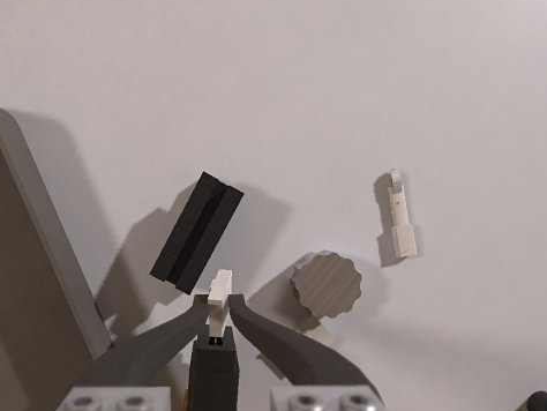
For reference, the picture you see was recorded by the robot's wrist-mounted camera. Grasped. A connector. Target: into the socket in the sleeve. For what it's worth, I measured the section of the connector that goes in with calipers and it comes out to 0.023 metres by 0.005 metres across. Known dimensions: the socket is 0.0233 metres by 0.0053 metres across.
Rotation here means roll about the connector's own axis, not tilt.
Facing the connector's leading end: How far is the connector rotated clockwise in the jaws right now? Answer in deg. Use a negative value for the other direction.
-10
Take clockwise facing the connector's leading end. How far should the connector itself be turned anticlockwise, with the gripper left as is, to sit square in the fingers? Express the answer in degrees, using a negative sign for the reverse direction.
-10
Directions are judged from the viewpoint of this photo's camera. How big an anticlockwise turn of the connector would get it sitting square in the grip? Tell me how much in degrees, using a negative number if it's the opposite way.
10
